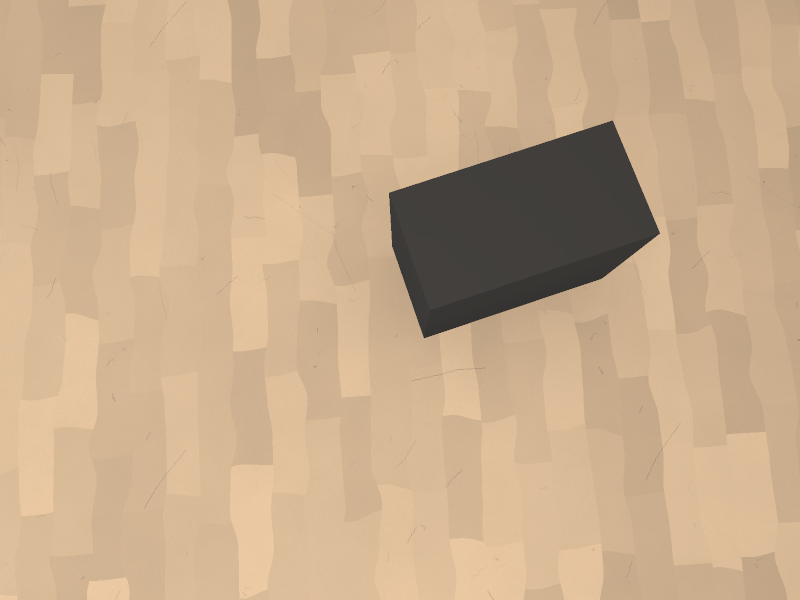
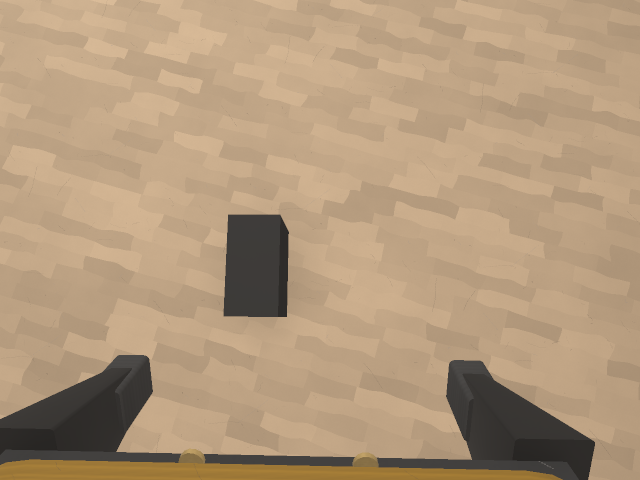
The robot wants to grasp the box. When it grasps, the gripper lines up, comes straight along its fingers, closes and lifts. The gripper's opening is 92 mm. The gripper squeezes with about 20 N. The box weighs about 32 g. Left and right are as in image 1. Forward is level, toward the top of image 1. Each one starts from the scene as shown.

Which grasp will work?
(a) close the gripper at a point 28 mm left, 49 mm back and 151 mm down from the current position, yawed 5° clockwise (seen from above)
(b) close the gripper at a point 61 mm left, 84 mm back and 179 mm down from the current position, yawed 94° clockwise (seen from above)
(a)
